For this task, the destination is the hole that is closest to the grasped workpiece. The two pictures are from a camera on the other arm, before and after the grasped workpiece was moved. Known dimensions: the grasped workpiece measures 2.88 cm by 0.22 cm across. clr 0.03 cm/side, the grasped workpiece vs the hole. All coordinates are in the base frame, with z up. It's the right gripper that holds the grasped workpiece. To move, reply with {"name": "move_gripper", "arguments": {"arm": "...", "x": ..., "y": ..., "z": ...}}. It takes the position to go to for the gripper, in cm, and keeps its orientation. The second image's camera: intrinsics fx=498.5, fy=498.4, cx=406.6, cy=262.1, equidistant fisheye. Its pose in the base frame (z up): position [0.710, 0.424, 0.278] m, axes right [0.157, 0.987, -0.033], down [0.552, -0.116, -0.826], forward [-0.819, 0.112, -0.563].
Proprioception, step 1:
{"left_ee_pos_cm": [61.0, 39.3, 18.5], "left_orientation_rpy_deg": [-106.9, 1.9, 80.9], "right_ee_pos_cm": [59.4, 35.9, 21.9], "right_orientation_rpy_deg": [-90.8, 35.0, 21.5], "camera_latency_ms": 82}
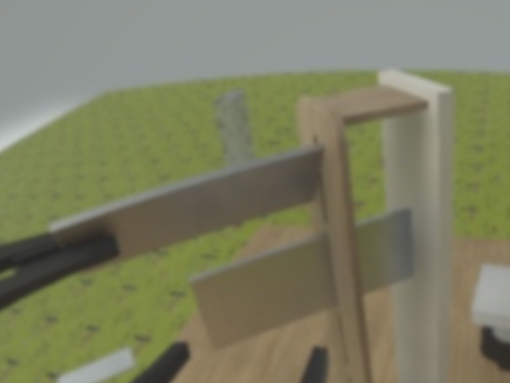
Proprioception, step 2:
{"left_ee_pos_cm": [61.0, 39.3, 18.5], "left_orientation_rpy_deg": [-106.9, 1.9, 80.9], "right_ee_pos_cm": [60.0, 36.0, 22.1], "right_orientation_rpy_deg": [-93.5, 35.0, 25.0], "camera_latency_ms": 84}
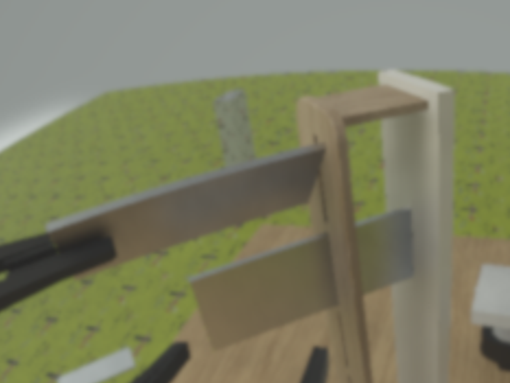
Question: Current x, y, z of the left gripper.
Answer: [61.0, 39.3, 18.5]

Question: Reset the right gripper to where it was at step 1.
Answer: {"name": "move_gripper", "arguments": {"arm": "right", "x": 59.4, "y": 35.9, "z": 21.9}}
